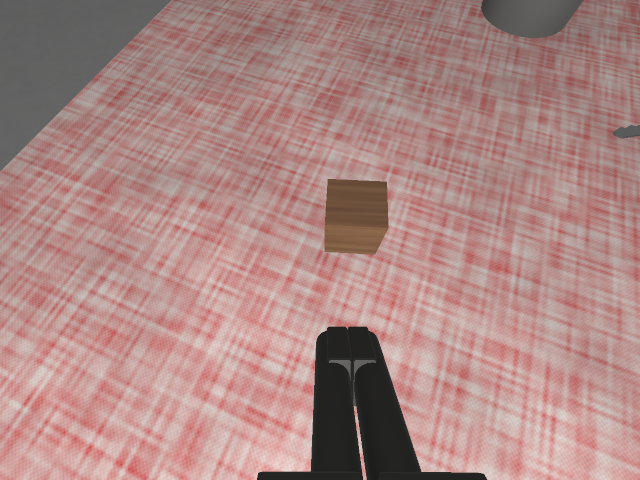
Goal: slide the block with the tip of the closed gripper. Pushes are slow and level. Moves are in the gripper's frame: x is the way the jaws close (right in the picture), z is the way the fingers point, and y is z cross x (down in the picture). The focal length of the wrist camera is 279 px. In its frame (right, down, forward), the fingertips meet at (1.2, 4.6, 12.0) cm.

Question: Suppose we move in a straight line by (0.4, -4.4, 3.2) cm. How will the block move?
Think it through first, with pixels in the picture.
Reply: The push goes from (347, 347) to (351, 232).
In the picture, it goes mostly up.
The center of mass is at (353, 219). Projected to the push's height, it's at (352, 223).
The push's line passes through the center of mass.
Pushing up, through the center of mass, slides it with almost no turn.
Answer: It slides along with almost no turn.
